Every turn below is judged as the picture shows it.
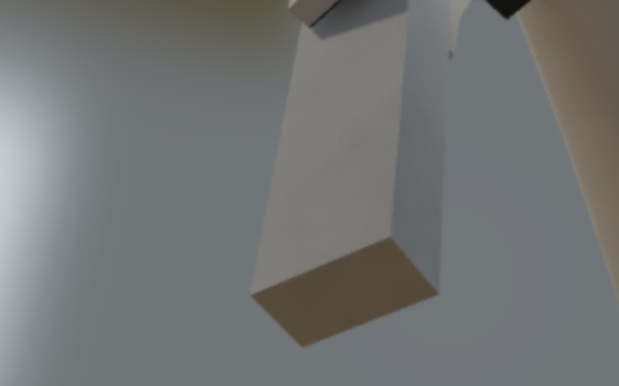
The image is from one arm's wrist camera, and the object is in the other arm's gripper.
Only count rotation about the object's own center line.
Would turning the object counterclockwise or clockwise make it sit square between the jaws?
counterclockwise
